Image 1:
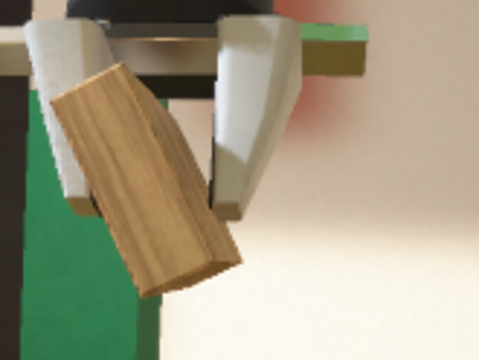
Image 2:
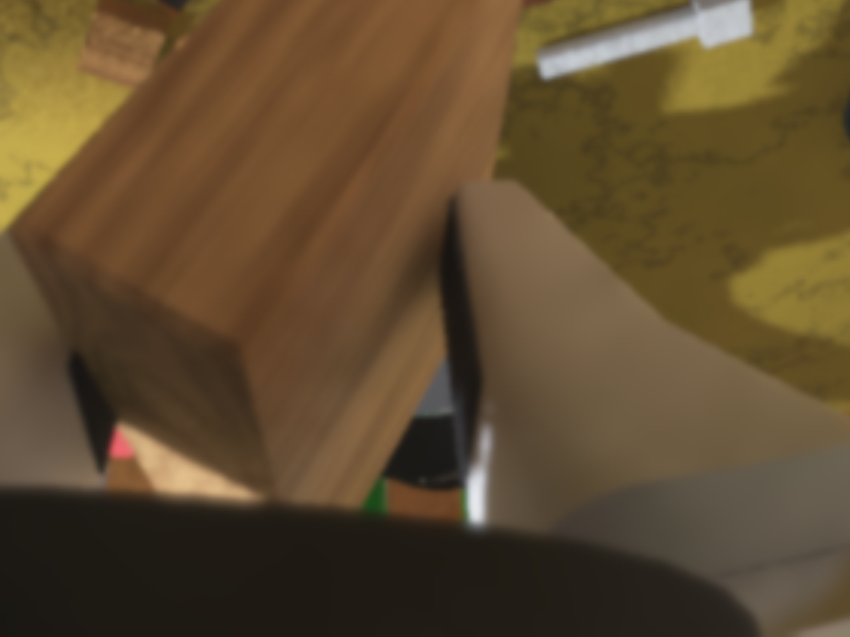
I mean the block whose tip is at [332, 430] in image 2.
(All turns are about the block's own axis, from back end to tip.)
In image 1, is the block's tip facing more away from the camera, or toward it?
toward
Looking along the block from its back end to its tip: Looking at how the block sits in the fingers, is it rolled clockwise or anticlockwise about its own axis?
clockwise
